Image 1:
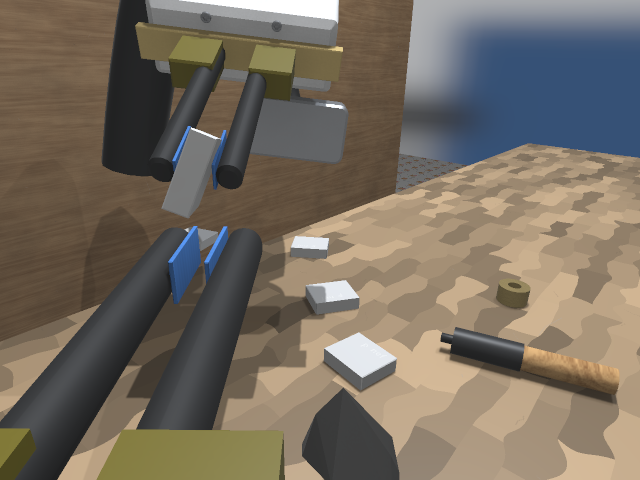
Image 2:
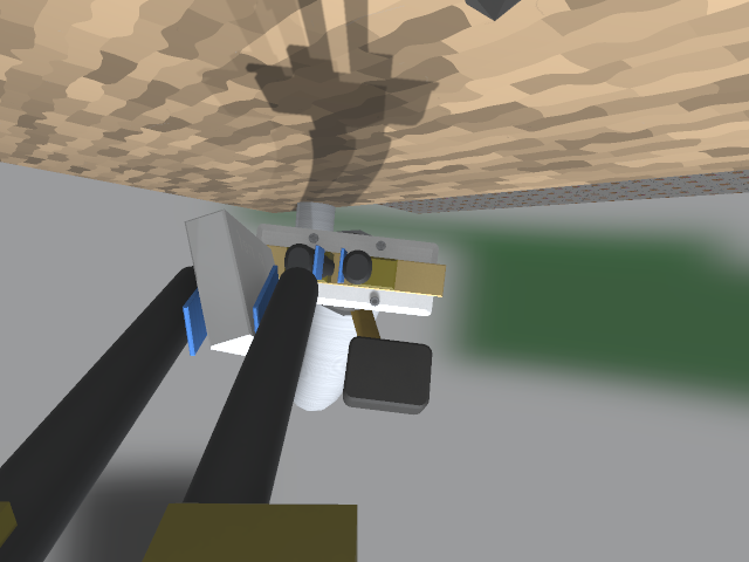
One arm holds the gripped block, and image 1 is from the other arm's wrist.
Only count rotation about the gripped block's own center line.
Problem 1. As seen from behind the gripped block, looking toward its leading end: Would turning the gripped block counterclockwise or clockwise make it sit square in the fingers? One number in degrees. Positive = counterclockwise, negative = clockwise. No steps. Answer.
-16
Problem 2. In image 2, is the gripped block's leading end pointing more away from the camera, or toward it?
away
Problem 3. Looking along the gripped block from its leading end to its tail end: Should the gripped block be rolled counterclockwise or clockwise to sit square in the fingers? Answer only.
counterclockwise
